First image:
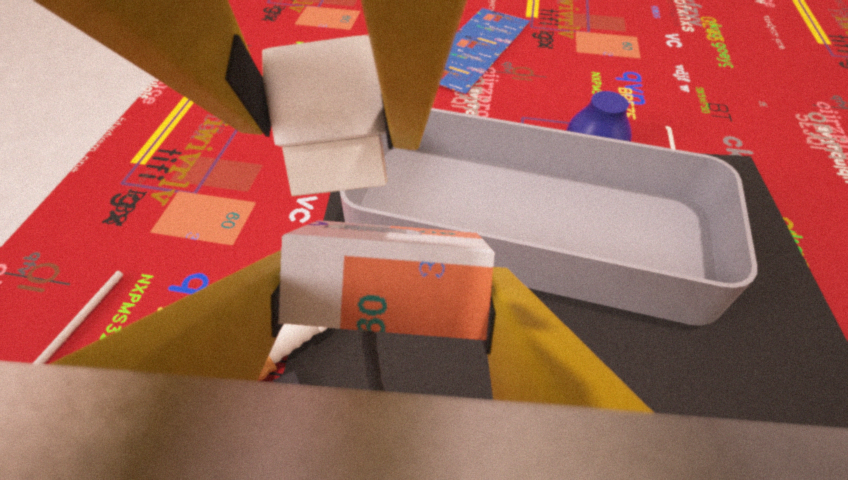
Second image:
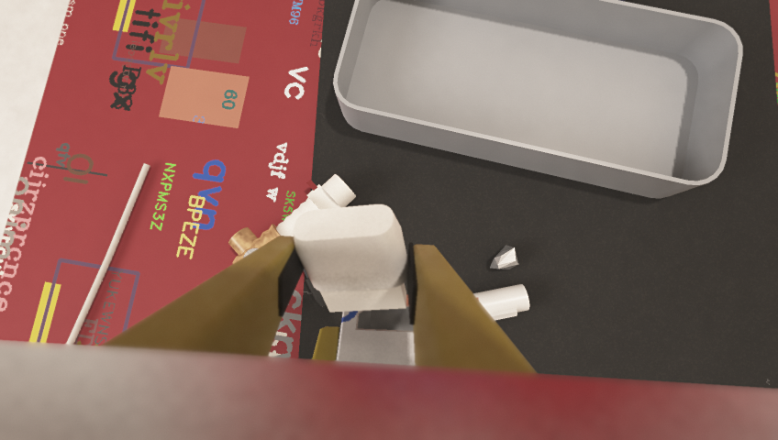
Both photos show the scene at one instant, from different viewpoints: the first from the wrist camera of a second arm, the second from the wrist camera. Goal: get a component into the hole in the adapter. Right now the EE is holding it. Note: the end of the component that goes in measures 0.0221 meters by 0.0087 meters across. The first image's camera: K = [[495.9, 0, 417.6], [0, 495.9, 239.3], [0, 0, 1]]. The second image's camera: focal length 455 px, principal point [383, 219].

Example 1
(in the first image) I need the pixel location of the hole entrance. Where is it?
[373, 229]

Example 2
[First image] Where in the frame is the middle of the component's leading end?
[341, 187]

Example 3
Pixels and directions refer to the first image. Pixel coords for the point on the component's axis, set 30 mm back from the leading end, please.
[320, 55]

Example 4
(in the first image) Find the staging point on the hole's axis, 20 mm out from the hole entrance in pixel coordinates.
[379, 145]

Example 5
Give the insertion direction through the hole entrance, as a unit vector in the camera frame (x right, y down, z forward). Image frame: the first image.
[-0.08, 0.99, 0.13]

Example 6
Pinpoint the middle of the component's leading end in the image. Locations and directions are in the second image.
[368, 297]

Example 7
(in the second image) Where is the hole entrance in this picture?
[395, 318]

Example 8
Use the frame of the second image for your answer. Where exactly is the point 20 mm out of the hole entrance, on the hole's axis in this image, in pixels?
[398, 270]

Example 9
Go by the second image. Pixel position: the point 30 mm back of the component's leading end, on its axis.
[344, 228]

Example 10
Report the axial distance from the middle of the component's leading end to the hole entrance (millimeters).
9.4 mm

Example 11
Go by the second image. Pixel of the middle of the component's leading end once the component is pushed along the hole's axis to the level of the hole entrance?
[368, 318]

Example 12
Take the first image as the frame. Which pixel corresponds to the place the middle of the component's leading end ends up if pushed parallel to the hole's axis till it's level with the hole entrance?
[339, 226]

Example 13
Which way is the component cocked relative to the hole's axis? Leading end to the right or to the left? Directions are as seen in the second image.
Right

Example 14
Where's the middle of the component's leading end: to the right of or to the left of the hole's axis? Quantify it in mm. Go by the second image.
Left, 8.2 mm

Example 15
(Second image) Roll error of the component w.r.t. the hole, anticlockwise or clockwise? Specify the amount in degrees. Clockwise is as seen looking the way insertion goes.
Clockwise, 2 degrees

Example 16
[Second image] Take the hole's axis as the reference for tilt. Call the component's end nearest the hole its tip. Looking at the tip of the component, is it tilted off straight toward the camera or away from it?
Away

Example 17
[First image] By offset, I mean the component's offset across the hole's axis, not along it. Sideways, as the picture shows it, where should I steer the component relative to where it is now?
Further right

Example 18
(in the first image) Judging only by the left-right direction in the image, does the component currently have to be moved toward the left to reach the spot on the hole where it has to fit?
No
